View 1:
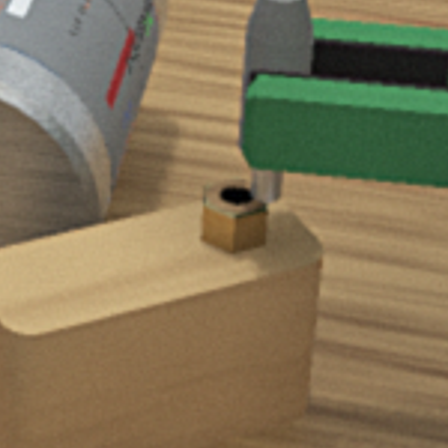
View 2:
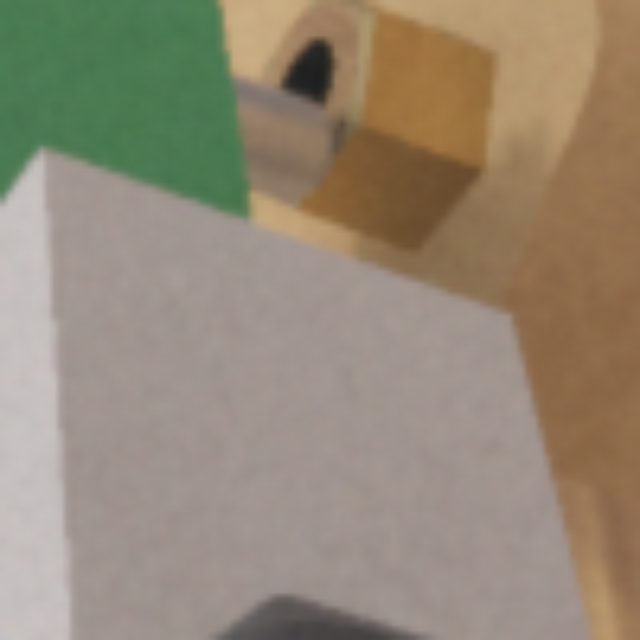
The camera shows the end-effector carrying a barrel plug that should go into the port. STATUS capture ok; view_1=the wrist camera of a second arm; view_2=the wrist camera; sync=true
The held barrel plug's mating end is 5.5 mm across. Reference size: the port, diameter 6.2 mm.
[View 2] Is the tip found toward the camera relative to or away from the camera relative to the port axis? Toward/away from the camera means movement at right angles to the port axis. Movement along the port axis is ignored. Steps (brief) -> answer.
View 2: tip at (314, 158), port at (304, 92)
View 1: tip at (266, 197), port at (236, 195)
Let g be the gap along the axis, d the offset away from view 2's camera, and s the offset downward in view 2
s ≈ 3.1 mm
In view 2 it looks -1.7 mm out along the axis: 0.9 g + 0.43 d - 0.01 s = -1.7
In view 1 it looks 5.2 mm across the axis (right is positive): -0.83 d + 0.56 s = 5.2
Solving: g = 0.1 mm, d = -4.2 mm
So: Toward
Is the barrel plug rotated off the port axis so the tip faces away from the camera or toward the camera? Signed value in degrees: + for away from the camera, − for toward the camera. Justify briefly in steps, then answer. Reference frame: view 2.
If it were straight, the barrel plug would be seen about 64° from end-on
It's seen about 64° from end-on
Its rear end leans 64 - 64 = 0°
So: 0
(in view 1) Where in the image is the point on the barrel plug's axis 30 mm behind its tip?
(278, 49)
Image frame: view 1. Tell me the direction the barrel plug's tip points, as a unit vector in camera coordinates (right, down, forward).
[0.00, 0.83, 0.56]
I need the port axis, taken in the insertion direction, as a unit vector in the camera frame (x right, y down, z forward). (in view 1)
[0.00, 0.83, 0.56]
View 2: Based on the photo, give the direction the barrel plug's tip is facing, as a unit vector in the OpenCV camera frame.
[0.90, 0.35, 0.25]
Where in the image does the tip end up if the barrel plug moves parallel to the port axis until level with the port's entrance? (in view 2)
(317, 159)
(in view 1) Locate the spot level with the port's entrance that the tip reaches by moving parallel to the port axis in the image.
(265, 198)
